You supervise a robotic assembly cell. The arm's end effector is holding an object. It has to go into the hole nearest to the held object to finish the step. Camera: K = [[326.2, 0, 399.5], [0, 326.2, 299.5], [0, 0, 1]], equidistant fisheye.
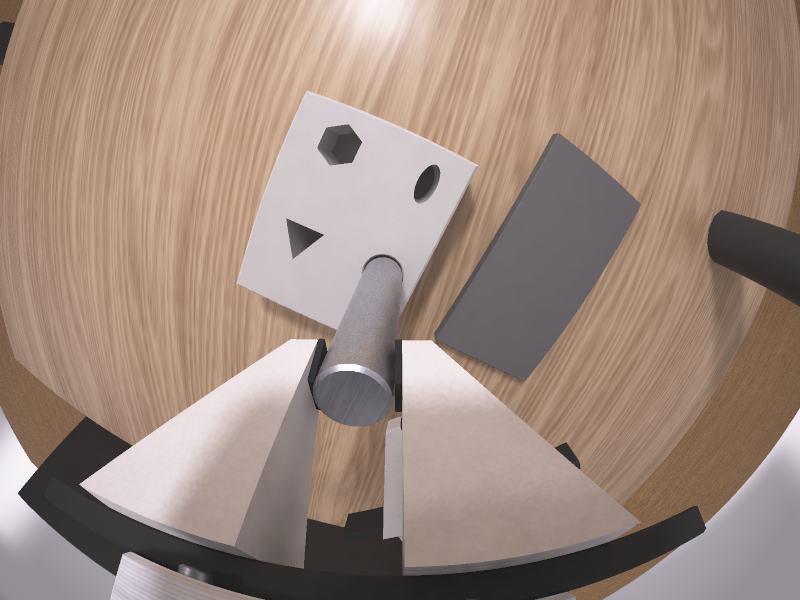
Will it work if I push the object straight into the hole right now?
Yes. It's lined up and straight, so guide it straight in.

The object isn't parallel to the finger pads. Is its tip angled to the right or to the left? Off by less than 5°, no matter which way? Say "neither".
neither

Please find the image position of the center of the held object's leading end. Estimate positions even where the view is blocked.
x=383, y=275

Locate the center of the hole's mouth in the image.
x=382, y=274

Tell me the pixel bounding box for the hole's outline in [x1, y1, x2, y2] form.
[363, 255, 402, 292]

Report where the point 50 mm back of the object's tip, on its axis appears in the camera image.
x=370, y=324

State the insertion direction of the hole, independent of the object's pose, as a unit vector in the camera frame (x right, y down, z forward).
[0.02, -0.37, 0.93]

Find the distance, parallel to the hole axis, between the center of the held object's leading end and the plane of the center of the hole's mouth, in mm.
1.9 mm

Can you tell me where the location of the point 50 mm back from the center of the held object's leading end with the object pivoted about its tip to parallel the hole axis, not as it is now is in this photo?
x=371, y=324

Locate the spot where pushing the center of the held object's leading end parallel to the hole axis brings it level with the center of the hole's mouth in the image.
x=383, y=274
